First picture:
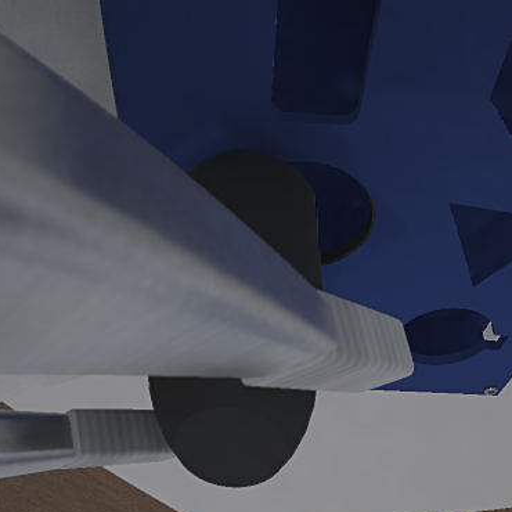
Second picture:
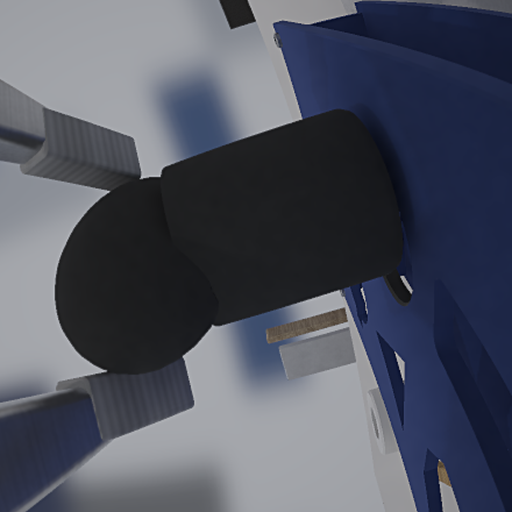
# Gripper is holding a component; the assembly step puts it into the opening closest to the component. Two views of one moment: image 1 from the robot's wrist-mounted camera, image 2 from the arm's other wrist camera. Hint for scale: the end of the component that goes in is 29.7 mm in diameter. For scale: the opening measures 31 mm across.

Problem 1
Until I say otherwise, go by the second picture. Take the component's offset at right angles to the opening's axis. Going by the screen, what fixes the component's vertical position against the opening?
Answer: Bring it lower

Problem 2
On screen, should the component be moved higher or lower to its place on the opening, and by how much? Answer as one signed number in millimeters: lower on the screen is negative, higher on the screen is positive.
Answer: -7.6 mm

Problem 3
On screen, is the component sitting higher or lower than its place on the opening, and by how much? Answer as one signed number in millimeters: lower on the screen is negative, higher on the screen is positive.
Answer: +7.6 mm

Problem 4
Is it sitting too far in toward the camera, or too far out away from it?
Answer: Too far in toward the camera
